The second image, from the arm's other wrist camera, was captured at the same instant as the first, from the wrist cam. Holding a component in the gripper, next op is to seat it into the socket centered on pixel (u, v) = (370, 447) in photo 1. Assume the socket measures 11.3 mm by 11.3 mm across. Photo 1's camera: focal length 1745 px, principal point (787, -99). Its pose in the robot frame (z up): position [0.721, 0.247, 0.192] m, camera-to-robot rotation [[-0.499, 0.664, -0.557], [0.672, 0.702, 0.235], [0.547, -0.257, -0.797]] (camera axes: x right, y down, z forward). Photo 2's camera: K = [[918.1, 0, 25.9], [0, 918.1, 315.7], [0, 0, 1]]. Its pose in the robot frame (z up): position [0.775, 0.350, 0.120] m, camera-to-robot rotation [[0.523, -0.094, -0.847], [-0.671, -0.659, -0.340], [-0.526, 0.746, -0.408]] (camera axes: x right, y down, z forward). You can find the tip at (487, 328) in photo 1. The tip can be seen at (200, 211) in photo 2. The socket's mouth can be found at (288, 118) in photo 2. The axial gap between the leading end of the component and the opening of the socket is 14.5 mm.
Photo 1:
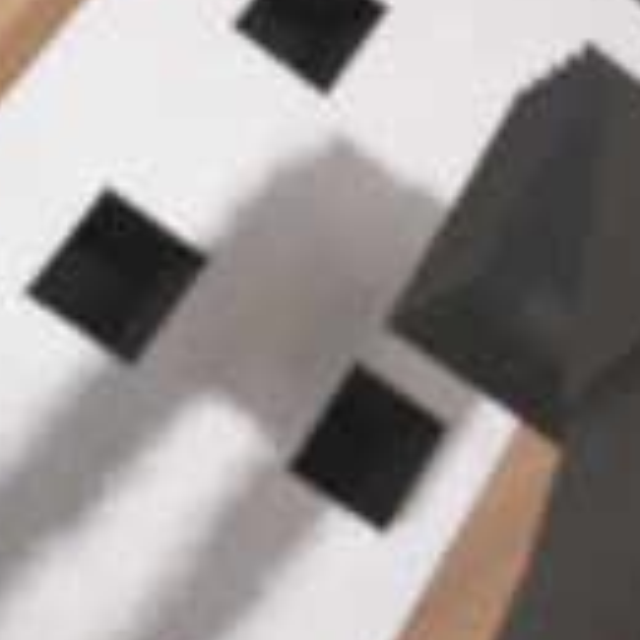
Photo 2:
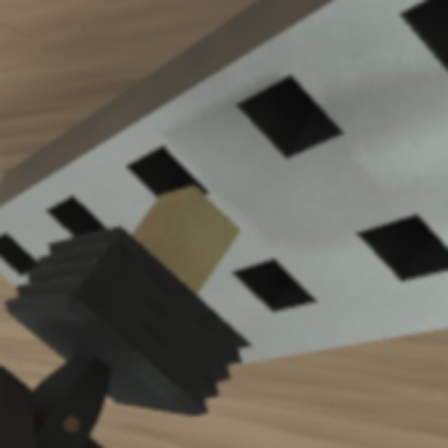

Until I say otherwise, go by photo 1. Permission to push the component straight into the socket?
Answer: No. Tilt the component's tail end 9.8° toward the bottom of the picture and 5.0° nearer to the camera, pivoting on its tip. Shift the component 10.0 mm toward the bottom of the picture and 6.3 mm nearer to the camera. Then slide it straight in.
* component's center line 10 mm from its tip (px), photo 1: (540, 301)
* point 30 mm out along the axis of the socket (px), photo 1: (499, 444)
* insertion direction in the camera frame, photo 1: [-0.55, 0.26, 0.80]
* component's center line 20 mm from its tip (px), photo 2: (128, 313)
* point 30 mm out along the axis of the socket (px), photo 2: (197, 264)
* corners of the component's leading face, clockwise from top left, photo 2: (162, 194), (194, 185), (239, 228), (205, 235)
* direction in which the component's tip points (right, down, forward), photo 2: [0.58, -0.78, 0.23]
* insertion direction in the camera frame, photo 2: [0.53, -0.75, 0.41]
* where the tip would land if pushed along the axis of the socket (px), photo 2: (240, 148)
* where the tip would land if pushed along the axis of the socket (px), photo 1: (428, 337)
